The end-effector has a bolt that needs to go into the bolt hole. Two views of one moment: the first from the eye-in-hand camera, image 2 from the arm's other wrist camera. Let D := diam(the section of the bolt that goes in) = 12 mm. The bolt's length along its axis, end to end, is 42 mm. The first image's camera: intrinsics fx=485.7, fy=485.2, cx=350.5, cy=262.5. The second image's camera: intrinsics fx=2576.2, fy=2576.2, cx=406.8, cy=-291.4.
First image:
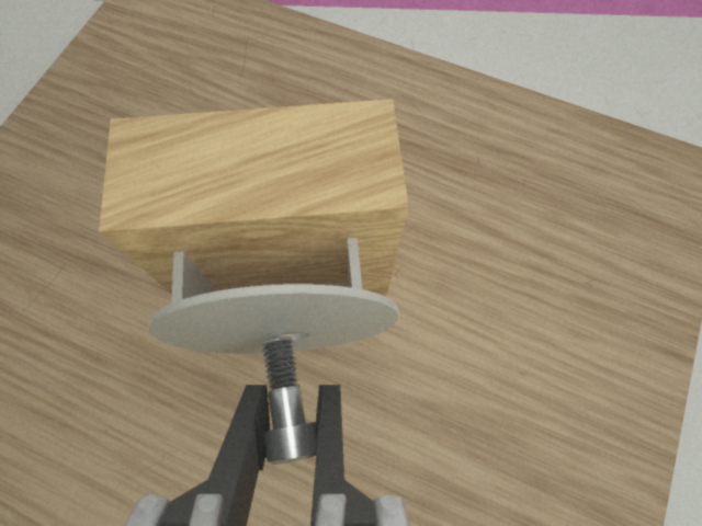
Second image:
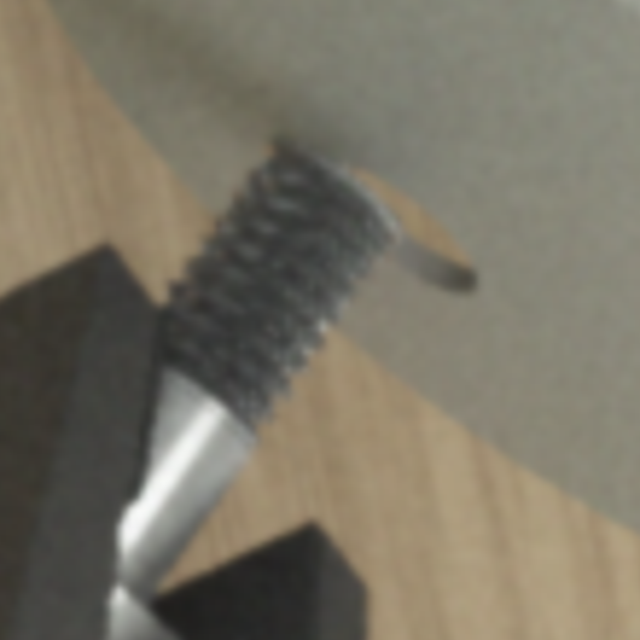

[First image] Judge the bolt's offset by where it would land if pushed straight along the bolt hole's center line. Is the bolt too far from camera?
Yes

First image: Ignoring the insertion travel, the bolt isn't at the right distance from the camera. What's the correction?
Bring it closer to the camera.

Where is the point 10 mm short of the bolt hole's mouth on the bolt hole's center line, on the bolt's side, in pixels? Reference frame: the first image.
(292,363)

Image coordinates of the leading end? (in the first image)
(277,340)

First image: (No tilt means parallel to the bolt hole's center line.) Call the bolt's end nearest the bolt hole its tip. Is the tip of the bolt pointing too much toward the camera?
Yes

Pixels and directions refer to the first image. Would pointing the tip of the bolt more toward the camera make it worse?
Yes

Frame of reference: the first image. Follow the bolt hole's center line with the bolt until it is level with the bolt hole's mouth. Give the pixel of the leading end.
(277,338)

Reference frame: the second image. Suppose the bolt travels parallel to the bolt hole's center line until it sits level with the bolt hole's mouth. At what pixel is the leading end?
(347,176)

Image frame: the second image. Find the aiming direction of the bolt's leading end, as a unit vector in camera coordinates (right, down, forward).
[0.57, -0.74, 0.36]

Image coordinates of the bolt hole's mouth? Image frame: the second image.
(399,230)

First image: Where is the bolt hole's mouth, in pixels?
(291,336)

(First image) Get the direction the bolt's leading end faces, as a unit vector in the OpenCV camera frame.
[-0.18, -0.94, 0.27]

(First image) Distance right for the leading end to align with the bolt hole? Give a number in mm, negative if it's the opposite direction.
5

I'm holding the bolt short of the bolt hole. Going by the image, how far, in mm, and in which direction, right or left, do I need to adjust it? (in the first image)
5 mm, right

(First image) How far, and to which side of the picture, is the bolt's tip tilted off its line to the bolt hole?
6° to the left

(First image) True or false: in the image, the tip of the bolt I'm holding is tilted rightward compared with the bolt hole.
False

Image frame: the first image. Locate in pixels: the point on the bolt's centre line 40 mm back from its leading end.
(293,454)

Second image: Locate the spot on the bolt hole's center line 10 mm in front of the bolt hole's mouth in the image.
(314,340)

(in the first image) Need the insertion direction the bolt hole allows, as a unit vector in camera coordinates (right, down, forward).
[-0.09, -0.93, 0.35]

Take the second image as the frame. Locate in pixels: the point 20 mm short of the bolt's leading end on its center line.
(168,424)

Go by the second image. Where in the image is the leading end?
(340,185)

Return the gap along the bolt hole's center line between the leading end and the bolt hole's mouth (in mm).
1 mm

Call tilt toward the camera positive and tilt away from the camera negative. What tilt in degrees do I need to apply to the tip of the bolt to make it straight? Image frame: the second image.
-7°
